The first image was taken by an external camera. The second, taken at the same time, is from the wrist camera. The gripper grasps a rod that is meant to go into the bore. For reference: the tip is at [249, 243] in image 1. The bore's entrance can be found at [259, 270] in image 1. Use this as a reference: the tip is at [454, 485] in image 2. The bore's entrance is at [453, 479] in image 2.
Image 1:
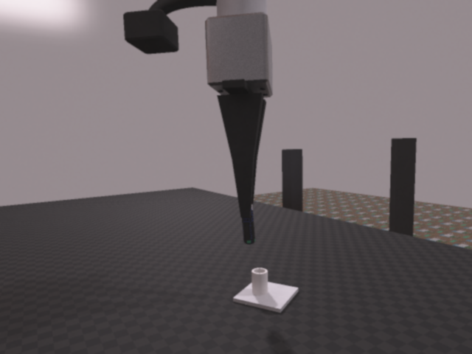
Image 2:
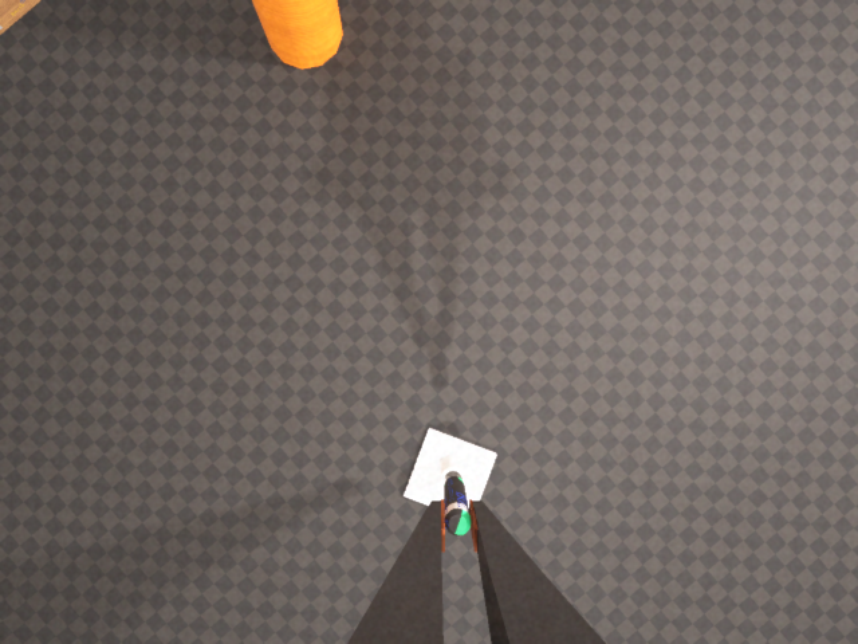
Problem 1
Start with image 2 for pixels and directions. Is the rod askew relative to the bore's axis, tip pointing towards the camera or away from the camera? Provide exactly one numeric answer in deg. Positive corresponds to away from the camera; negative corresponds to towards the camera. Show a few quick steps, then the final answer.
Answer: If it were straight, the rod would be seen about 25° from end-on
It's seen about 21° from end-on
Its tail end leans 25 - 21 = 4° towards the camera, so its tip points away from the camera
=> 4

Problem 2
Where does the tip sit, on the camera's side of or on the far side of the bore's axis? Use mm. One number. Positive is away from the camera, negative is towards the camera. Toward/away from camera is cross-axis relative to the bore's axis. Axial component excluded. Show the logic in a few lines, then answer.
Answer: Image 2: tip at [454, 485], bore at [453, 479]
Image 1: tip at [249, 243], bore at [259, 270]
Let g be the gap along the axis, d the offset away from image 2's camera, and s the offset to the right in image 2
s ≈ 0.2 mm
In image 2 it looks 2.8 mm out along the axis: 0.4 g + 0.92 d = 2.8
In image 1 it looks 25.6 mm out along the axis: 0.93 g + 0.01 d + 0.36 s = 25.6
Solving: g = 27.5 mm, d = -8.9 mm
=> -8.9
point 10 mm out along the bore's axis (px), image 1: [259, 260]
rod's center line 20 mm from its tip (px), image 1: [248, 222]
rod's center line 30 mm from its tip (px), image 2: [456, 513]
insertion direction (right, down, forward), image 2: [0.00, 0.00, 1.00]
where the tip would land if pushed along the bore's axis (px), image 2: [452, 465]
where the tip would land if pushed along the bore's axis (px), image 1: [250, 270]
